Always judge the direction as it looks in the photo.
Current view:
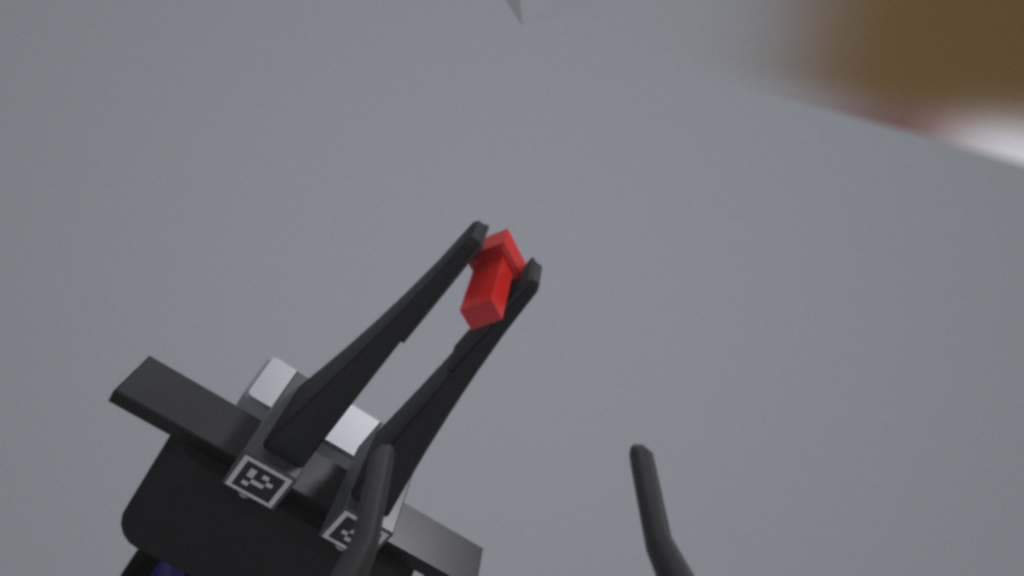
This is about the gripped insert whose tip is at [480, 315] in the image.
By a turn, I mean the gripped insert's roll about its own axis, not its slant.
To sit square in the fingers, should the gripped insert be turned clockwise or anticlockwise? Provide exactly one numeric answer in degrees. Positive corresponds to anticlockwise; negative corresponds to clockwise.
28
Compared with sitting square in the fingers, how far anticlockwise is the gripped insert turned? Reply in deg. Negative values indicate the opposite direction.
-28
